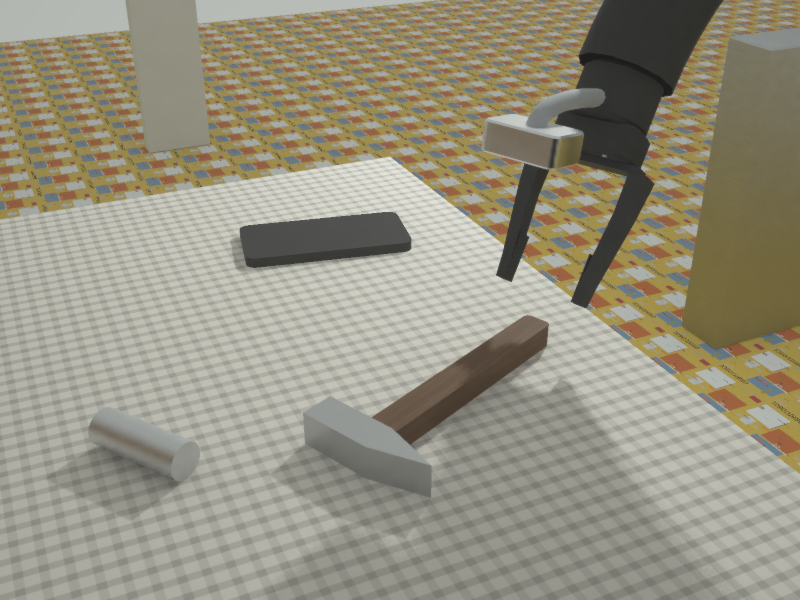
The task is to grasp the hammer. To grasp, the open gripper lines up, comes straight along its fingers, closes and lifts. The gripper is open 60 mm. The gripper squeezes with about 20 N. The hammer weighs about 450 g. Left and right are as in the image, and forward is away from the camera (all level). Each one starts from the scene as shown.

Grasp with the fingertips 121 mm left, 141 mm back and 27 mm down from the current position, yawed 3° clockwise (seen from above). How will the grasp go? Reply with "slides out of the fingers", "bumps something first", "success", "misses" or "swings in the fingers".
success

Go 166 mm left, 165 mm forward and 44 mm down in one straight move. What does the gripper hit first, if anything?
The phone

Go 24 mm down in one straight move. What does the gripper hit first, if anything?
Nothing

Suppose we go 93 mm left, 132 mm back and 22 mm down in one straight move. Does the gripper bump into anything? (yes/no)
no
